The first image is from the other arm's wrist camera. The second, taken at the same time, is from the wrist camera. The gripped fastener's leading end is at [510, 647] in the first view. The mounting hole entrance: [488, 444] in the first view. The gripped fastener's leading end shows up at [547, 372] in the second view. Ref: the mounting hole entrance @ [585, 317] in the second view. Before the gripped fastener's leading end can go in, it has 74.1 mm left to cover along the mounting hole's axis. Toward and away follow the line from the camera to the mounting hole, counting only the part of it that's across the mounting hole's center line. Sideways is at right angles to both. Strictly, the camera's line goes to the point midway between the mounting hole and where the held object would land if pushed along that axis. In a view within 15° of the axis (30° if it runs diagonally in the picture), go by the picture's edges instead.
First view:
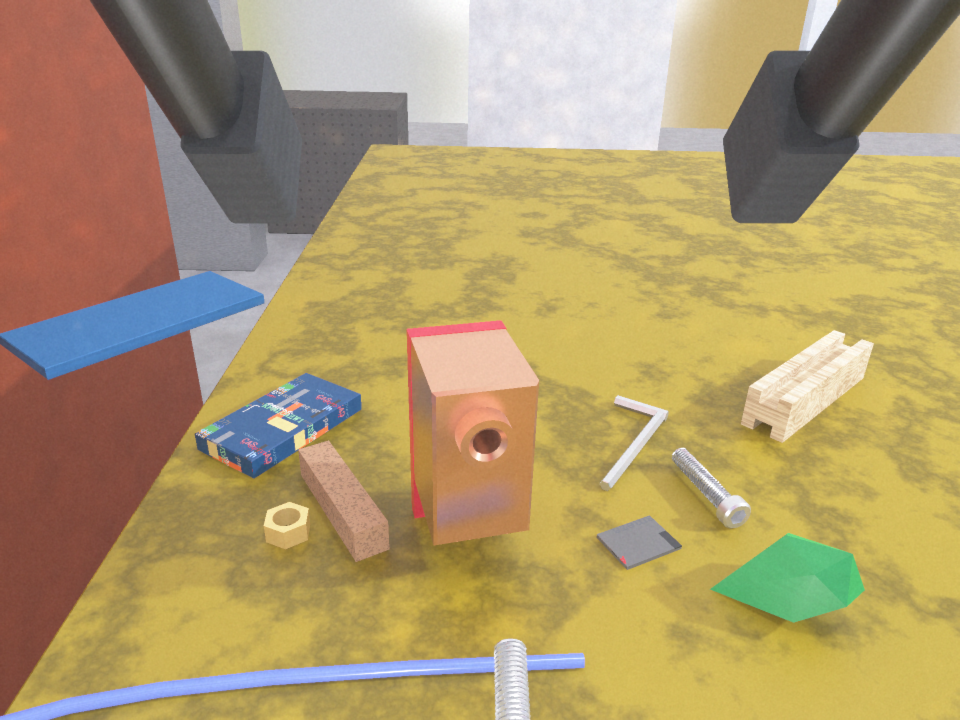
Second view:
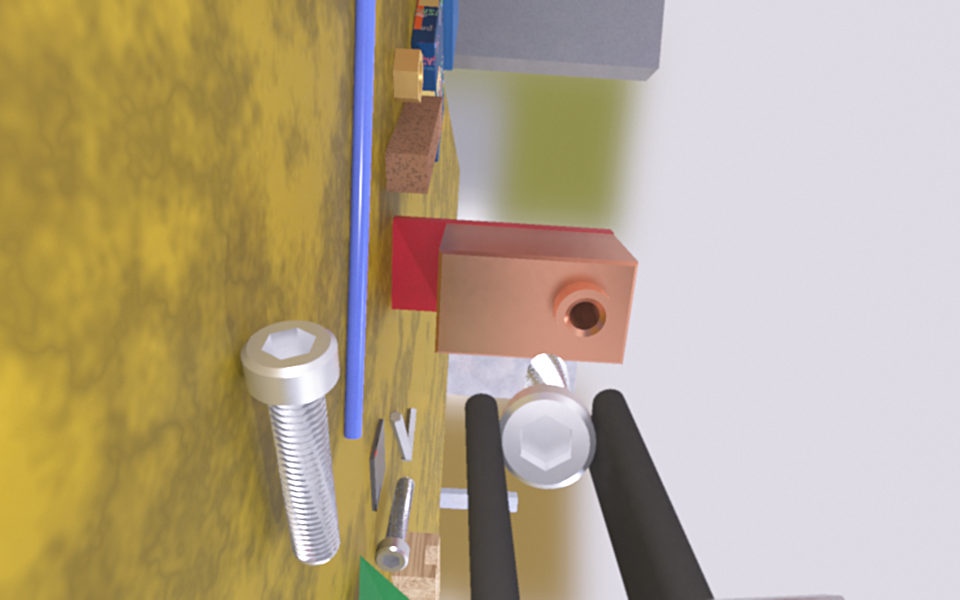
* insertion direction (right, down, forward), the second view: [0.01, -0.33, 0.94]
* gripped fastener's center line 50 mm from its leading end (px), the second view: [545, 435]
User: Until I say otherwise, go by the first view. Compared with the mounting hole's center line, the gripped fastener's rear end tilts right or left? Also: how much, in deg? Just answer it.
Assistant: left, 16 deg
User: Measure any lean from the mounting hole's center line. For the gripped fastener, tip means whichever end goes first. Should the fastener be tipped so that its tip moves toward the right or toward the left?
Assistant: Its tip should move toward the left.
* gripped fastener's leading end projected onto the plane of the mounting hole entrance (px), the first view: [456, 496]
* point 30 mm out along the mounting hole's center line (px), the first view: [510, 493]
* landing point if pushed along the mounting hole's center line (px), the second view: [526, 281]
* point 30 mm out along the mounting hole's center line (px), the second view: [600, 351]
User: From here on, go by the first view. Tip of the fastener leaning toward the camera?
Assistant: Yes
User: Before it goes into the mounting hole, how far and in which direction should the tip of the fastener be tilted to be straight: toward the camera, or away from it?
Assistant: 2° away from the camera
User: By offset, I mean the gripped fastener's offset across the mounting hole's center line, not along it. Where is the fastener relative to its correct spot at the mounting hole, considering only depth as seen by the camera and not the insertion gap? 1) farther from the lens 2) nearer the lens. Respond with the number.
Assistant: 1
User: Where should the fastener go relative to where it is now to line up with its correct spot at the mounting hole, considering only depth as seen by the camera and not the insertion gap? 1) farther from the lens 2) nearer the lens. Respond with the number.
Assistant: 2
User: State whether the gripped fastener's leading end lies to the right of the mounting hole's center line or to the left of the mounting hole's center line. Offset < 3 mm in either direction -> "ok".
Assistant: left
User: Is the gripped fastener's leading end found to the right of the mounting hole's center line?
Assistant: no
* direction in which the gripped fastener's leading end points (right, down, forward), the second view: [0.12, -0.08, 0.99]
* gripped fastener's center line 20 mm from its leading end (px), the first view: [512, 711]
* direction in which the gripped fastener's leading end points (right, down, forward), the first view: [0.00, -0.58, 0.82]
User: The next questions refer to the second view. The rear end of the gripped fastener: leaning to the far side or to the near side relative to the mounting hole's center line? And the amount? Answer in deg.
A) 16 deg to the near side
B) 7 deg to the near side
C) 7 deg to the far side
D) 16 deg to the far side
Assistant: A
